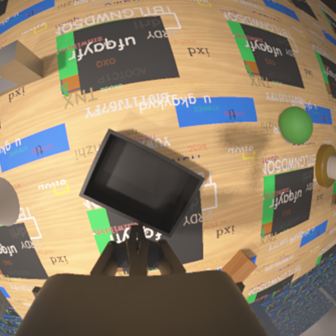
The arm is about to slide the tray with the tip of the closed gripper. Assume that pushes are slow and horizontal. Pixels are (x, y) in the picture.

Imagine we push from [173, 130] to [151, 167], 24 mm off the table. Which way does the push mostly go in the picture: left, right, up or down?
down

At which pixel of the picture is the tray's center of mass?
[141, 182]

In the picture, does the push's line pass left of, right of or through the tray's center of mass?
Through it

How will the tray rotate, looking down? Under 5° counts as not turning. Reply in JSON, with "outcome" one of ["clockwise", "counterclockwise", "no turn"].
{"outcome": "no turn"}
